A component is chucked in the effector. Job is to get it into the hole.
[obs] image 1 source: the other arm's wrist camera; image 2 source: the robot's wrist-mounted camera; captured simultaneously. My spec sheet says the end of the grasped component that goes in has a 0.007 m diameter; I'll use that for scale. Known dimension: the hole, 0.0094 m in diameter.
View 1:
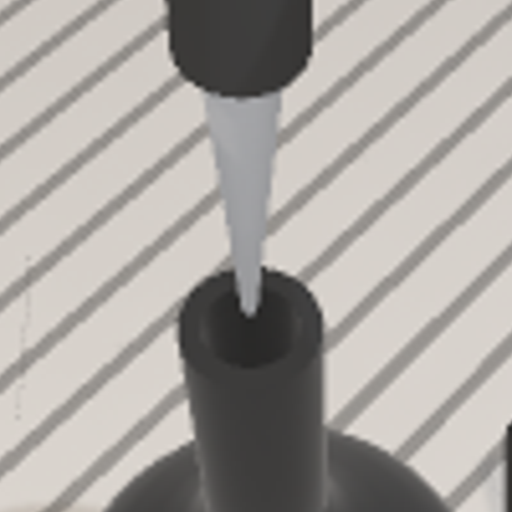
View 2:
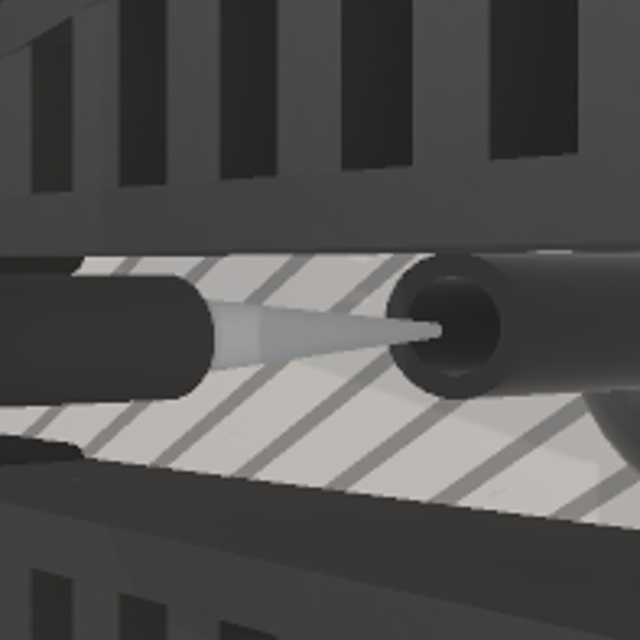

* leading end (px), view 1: (249, 308)
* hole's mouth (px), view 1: (250, 326)
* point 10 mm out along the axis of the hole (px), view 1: (244, 265)
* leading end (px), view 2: (435, 330)
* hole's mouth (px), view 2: (452, 325)
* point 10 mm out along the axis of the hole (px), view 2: (385, 327)
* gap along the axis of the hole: 2.5 mm
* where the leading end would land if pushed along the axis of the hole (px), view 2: (451, 329)
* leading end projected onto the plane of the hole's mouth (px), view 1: (250, 322)
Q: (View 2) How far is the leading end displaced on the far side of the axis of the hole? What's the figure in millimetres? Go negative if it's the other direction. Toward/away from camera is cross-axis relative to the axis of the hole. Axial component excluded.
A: 0.1
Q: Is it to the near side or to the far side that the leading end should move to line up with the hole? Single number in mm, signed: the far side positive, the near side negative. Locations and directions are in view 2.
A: -0.1
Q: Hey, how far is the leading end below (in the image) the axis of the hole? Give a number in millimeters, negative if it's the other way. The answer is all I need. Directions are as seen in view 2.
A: 0.4
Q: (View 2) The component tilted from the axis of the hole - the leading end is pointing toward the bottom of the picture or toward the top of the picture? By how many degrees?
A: 0°
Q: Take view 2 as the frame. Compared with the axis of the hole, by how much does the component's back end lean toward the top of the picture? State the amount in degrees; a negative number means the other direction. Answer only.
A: 0
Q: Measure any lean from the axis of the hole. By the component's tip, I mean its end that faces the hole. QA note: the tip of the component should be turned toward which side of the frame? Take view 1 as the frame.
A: Right
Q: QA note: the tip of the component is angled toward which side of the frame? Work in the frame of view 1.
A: Left
